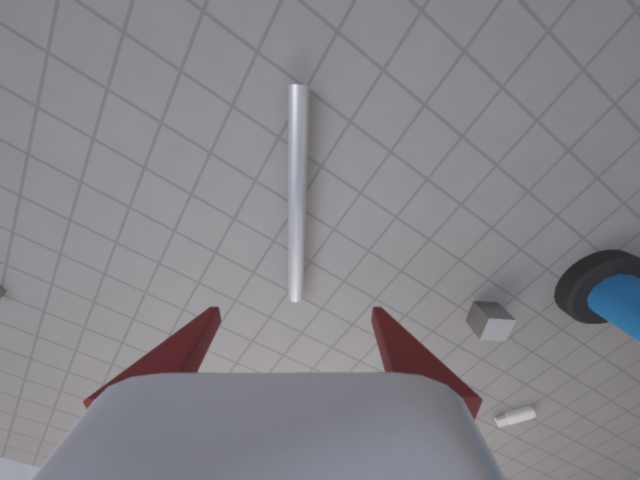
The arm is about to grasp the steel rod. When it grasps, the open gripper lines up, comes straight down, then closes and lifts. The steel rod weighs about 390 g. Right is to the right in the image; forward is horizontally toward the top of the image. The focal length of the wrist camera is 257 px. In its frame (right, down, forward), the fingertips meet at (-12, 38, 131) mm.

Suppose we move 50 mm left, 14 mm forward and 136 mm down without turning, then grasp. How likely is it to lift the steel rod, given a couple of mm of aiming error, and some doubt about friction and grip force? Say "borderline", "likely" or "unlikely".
unlikely
